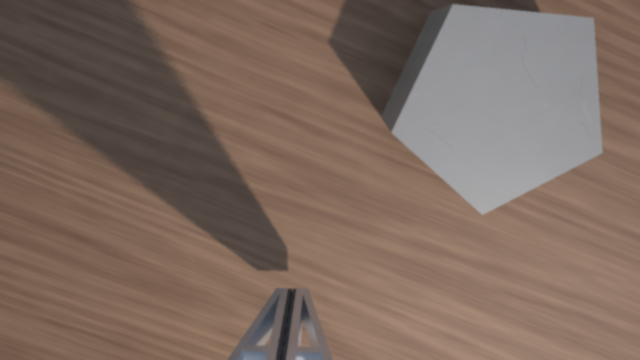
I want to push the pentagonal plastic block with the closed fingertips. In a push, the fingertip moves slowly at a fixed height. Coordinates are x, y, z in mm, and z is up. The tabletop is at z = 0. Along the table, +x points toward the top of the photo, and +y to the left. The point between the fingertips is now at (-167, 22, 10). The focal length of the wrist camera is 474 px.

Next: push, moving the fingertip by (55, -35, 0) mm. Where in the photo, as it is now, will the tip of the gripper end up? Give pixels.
(427, 108)

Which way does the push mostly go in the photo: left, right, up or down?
up

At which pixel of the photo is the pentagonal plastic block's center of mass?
(487, 102)

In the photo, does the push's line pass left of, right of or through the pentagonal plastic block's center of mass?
Left of it

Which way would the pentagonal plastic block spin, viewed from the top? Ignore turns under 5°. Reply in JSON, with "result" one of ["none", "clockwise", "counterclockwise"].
{"result": "clockwise"}
